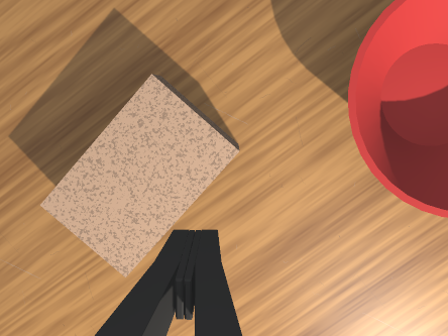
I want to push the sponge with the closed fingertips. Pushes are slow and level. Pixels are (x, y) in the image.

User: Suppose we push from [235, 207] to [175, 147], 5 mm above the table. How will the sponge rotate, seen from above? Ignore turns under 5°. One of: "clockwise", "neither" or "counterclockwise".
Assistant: counterclockwise
